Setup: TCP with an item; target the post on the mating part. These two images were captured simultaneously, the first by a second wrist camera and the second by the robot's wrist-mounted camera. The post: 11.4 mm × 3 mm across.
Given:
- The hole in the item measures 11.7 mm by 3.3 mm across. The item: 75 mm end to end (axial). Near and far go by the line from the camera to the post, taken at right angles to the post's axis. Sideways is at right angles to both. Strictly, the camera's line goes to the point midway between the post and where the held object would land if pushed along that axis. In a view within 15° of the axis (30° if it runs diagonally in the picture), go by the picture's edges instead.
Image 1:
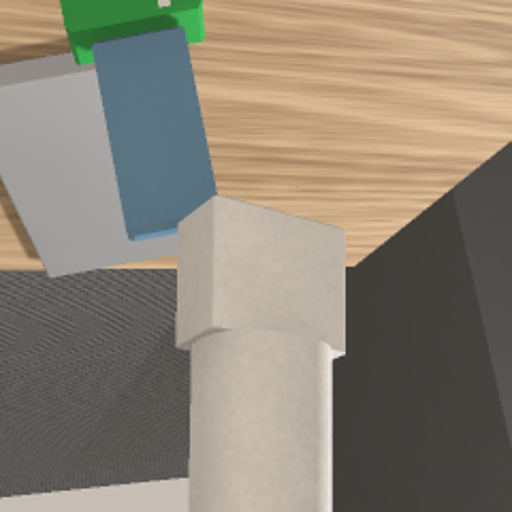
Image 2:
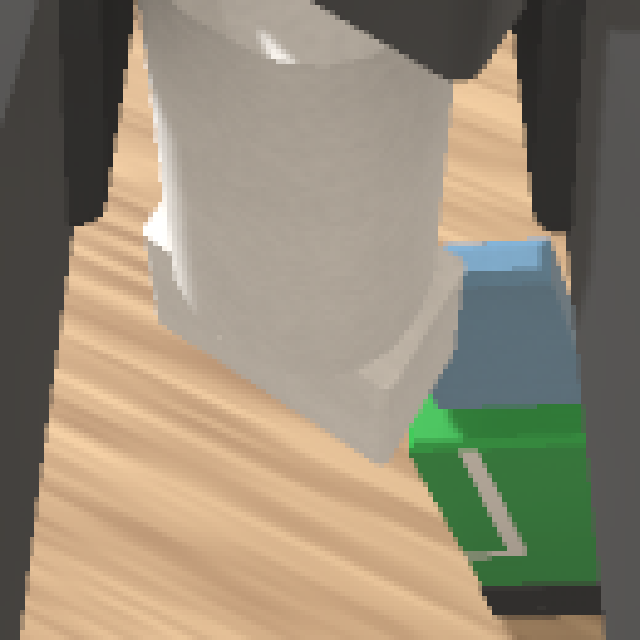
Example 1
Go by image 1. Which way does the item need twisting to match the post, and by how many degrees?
Counterclockwise, 32°

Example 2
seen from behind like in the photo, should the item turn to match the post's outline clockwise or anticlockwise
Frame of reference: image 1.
anticlockwise

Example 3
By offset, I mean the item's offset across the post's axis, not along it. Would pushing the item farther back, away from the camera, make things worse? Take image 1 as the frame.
No

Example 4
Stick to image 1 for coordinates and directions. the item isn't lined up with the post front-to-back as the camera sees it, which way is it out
forward, toward the camera

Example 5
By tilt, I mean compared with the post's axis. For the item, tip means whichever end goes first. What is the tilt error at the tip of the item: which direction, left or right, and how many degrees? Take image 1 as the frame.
Right, 12°

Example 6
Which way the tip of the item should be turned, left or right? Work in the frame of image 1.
It should be turned to the left.
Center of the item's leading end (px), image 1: (262, 225)
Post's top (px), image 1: (175, 231)
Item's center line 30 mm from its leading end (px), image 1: (259, 487)
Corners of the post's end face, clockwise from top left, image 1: (133, 236), (216, 220), (216, 225), (135, 241)
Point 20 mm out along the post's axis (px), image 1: (206, 392)
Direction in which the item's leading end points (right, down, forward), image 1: [0.01, -0.99, 0.13]
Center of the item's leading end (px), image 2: (304, 334)
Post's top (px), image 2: (463, 261)
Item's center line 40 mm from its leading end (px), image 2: (300, 58)
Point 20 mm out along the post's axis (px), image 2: (411, 134)
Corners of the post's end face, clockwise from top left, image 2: (389, 254), (538, 245), (539, 267), (389, 276)
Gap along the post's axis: 3.6 mm
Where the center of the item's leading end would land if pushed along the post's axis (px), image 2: (315, 353)
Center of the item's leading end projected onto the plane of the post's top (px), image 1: (256, 195)

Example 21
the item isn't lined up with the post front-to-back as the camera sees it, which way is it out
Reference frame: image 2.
forward, toward the camera

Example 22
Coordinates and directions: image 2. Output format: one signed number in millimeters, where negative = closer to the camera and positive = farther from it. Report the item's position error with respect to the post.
-0.8
